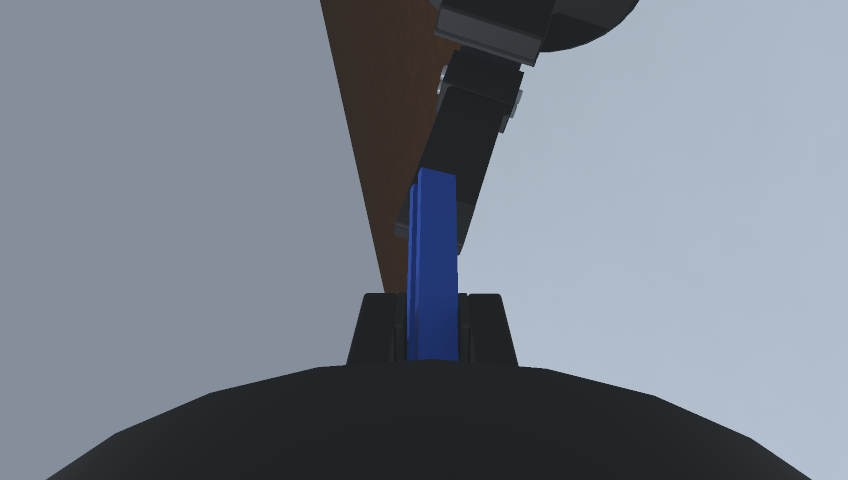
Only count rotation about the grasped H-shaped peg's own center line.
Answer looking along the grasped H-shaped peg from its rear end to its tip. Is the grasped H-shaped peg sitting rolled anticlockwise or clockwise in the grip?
clockwise
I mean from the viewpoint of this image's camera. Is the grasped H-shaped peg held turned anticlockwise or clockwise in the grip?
clockwise
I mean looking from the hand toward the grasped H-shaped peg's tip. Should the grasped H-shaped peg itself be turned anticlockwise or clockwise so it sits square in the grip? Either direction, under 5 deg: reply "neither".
anticlockwise
